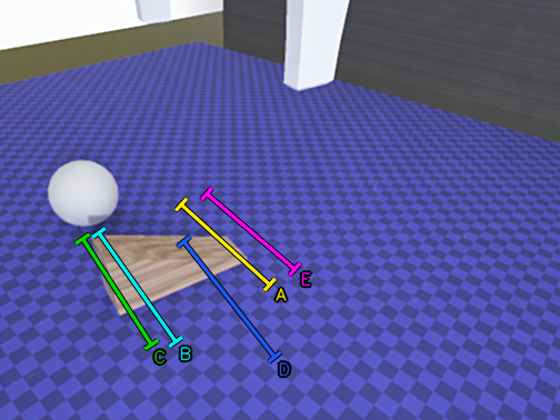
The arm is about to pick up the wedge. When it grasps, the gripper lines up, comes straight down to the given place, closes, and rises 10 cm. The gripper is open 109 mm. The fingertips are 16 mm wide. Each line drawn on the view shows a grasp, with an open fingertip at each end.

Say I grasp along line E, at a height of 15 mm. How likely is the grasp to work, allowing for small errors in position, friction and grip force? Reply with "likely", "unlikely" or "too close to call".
unlikely
